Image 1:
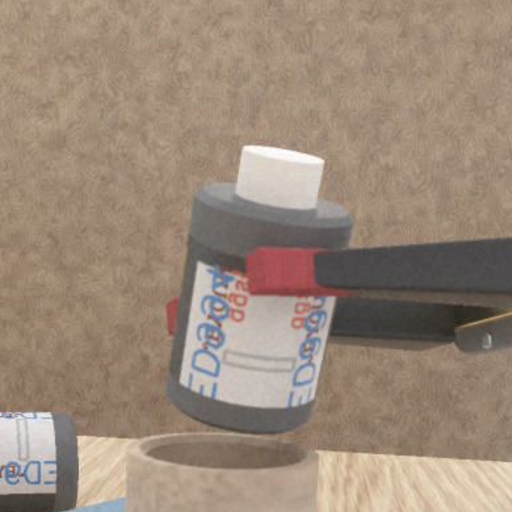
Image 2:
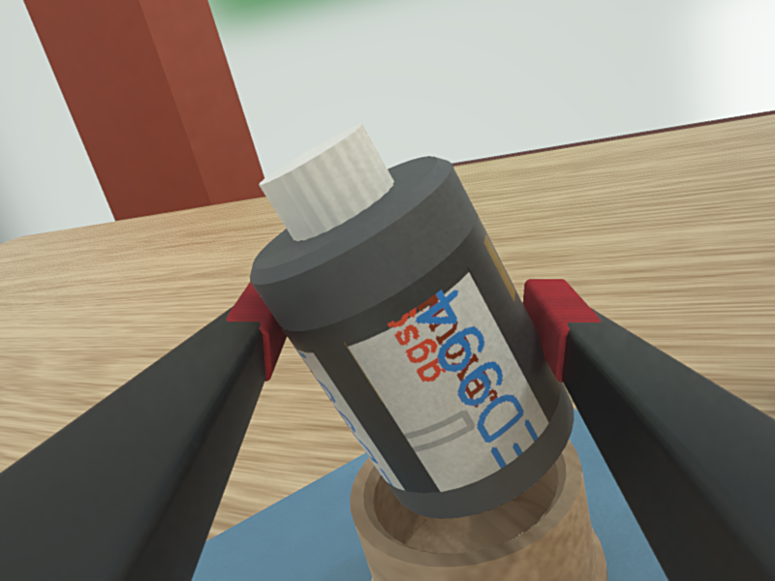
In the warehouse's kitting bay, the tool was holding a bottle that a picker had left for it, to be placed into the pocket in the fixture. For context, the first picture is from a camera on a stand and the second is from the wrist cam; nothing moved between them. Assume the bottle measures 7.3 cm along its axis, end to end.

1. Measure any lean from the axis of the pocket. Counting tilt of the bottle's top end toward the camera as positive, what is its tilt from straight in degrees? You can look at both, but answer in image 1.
13°
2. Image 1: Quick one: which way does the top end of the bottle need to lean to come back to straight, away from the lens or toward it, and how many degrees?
Away from the lens, 13°
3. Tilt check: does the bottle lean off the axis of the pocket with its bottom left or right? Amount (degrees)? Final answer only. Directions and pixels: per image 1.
7 degrees left
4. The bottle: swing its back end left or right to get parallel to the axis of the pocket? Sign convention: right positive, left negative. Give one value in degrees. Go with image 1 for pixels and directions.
-7
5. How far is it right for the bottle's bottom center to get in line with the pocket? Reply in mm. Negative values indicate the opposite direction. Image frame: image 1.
-3.8
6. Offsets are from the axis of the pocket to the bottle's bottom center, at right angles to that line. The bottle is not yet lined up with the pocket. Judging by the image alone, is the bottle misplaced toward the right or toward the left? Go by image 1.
Toward the right
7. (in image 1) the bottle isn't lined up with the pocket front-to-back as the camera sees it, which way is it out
back, away from the camera
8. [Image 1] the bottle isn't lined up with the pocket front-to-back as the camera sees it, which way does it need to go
forward, toward the camera
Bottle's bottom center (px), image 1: [238, 405]
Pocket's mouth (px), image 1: [223, 450]
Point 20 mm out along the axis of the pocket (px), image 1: [226, 382]
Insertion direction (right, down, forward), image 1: [-0.05, 0.98, 0.18]
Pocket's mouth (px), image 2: [461, 474]
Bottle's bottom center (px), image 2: [481, 444]
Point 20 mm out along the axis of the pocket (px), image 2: [444, 404]
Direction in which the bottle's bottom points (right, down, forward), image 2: [0.48, 0.81, 0.32]
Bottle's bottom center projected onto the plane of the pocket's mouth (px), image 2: [491, 487]
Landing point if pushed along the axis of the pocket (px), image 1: [236, 445]
